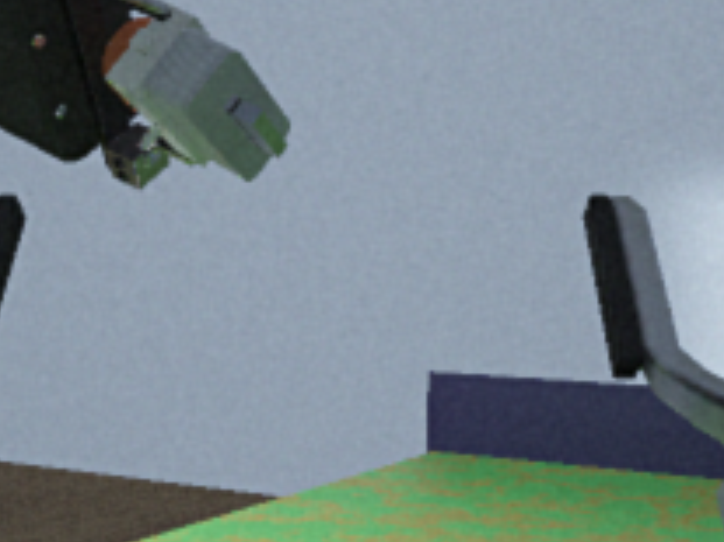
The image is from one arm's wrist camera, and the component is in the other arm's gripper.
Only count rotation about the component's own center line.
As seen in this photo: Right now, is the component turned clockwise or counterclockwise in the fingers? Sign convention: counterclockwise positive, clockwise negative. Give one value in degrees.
23
